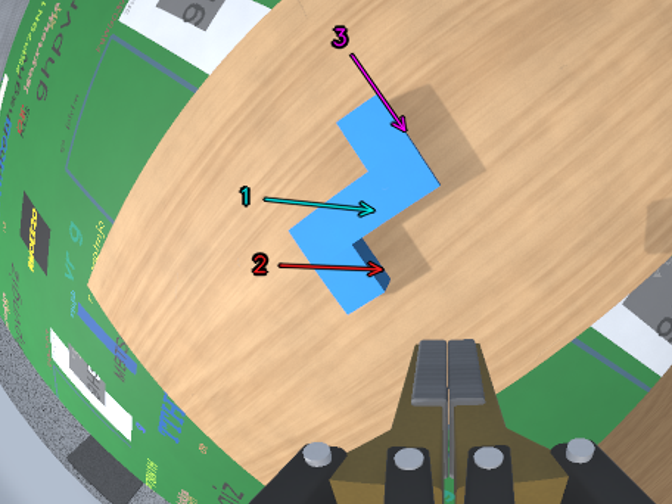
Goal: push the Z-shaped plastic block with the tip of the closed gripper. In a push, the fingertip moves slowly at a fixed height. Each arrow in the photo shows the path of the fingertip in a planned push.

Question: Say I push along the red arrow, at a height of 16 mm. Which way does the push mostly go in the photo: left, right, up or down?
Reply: right

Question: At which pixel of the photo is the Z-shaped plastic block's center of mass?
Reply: (364, 206)

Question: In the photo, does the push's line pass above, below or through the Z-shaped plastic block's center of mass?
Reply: Below it

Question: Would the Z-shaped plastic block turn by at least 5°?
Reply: Yes.
